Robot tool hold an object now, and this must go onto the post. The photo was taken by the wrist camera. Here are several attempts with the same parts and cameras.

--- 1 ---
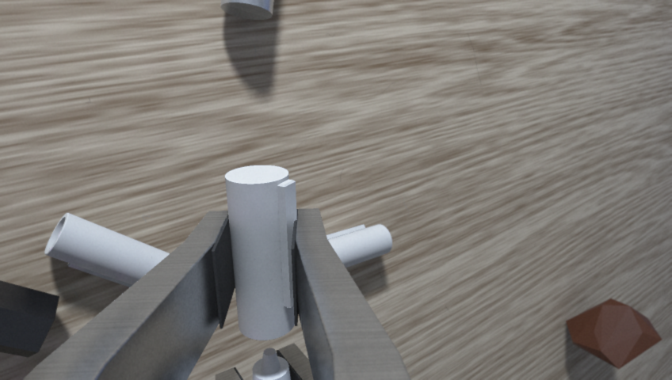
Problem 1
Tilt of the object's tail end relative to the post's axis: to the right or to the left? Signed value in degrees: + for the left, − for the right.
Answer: 0
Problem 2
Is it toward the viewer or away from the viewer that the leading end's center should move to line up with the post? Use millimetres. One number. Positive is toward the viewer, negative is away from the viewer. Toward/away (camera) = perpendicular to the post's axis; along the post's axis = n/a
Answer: 0
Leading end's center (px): x=267, y=323

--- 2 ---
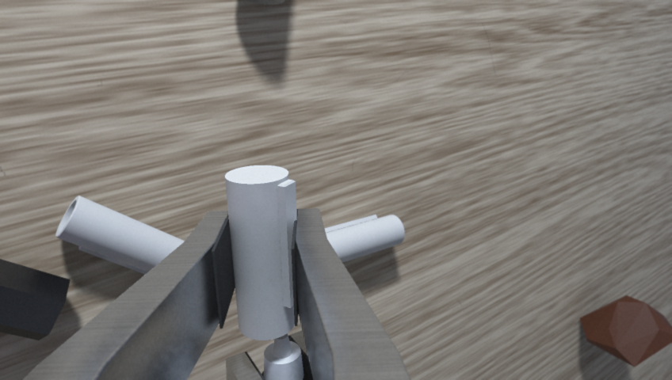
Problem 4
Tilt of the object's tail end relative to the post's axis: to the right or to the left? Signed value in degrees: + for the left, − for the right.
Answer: 0
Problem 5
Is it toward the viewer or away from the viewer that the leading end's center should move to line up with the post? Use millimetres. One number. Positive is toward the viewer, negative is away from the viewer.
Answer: 1
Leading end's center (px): x=267, y=323

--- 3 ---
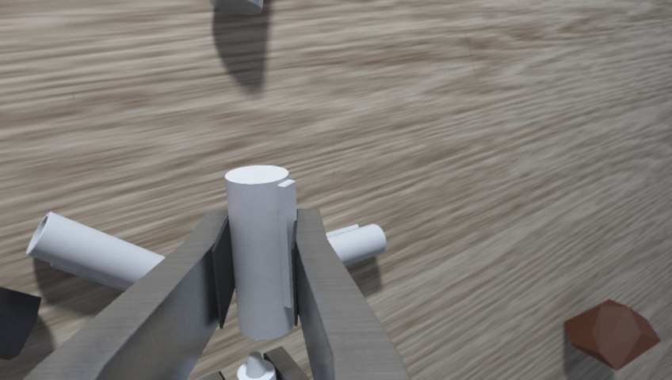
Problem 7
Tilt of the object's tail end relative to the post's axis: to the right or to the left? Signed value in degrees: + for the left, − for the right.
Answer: 0
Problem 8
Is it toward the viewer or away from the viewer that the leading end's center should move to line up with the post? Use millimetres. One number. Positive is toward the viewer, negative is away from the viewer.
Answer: 4
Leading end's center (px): x=267, y=323

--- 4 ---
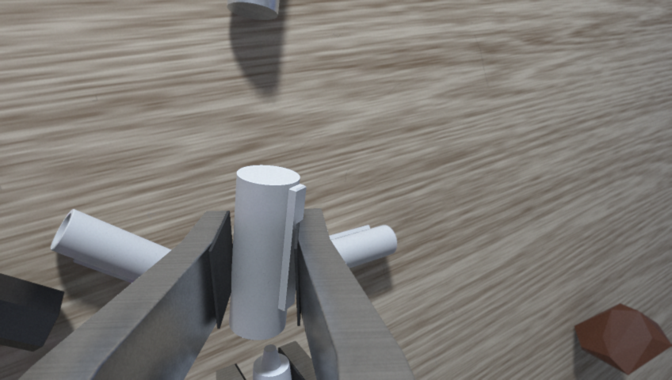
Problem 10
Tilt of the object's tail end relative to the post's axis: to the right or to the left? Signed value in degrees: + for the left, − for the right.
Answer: -7
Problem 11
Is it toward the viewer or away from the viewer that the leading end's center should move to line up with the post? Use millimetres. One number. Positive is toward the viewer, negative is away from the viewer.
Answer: 0
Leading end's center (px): x=257, y=323

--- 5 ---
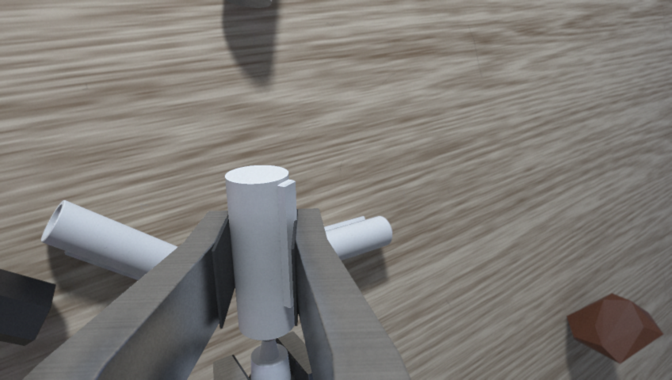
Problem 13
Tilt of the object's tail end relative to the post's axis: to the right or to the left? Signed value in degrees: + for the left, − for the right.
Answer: 0
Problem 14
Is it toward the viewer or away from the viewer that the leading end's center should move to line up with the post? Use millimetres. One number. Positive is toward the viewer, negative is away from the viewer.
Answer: 0
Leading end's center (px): x=267, y=323

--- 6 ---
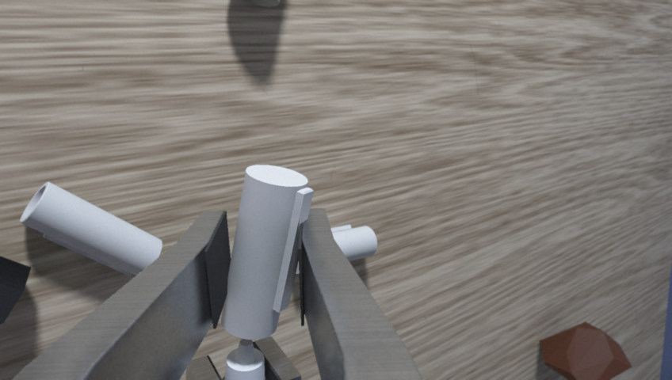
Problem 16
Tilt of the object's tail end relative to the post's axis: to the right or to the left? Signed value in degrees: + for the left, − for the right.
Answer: -7
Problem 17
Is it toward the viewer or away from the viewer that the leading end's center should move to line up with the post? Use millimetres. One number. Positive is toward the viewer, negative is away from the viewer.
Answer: 2
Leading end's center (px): x=249, y=322

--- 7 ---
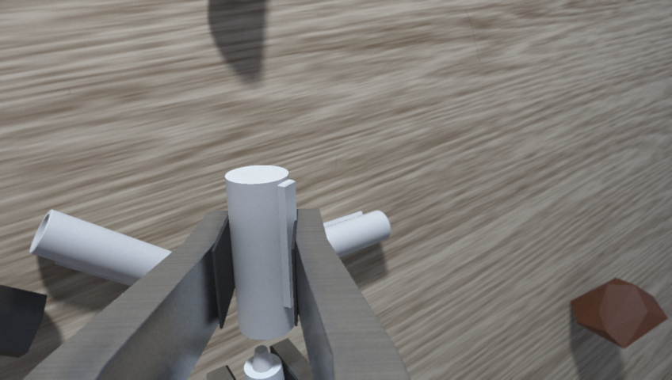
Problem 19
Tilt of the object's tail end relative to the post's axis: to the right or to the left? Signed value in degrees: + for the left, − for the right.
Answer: -2
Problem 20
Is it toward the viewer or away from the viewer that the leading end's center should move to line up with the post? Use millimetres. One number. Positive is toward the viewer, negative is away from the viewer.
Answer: 4
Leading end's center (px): x=267, y=323
